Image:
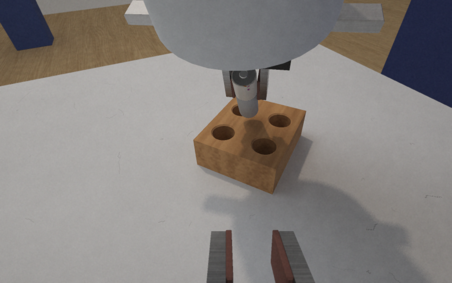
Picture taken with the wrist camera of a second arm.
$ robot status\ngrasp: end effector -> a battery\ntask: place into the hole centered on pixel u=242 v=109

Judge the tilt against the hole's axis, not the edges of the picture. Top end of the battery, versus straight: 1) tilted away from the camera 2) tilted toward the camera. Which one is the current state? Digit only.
2

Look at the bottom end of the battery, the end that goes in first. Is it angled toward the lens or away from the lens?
away

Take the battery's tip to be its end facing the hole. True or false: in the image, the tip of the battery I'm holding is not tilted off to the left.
True

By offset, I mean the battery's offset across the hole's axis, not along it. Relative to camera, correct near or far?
Far

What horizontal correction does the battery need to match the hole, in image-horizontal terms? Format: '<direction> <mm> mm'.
left 4.9 mm

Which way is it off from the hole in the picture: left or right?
Right

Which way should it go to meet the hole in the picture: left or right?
Left
